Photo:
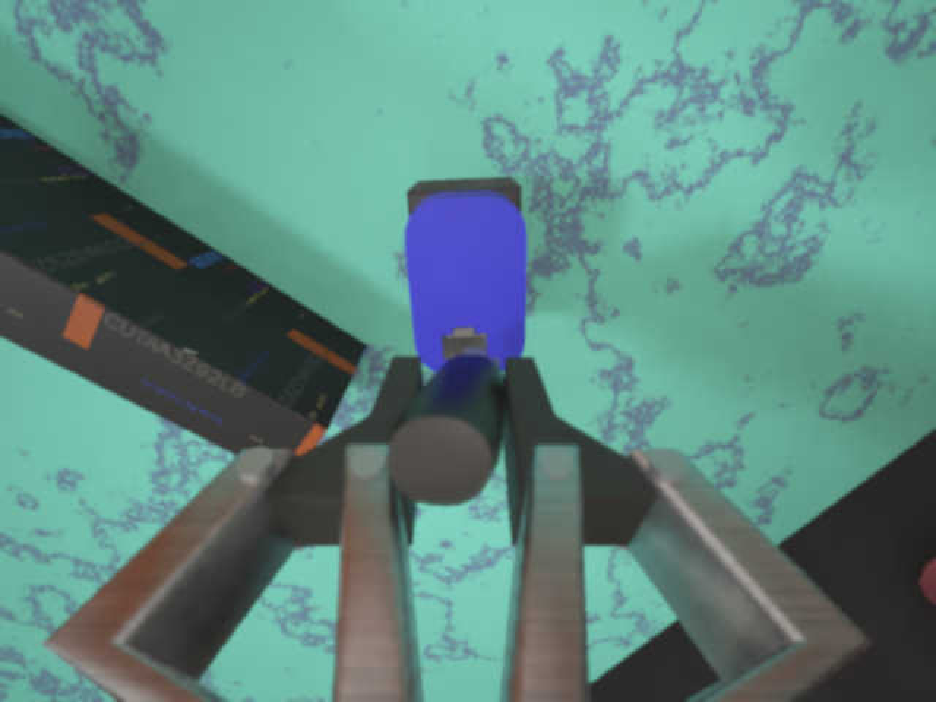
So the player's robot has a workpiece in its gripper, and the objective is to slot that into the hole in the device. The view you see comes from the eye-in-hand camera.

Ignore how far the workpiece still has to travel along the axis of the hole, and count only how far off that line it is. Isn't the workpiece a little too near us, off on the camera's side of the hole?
Yes

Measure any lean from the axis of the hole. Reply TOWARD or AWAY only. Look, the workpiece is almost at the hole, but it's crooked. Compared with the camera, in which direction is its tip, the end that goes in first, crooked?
AWAY

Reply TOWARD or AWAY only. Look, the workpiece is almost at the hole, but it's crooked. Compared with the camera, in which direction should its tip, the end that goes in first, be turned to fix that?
TOWARD

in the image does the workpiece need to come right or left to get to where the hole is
left

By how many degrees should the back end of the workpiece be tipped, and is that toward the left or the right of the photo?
5°, toward the right.

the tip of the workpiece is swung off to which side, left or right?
right
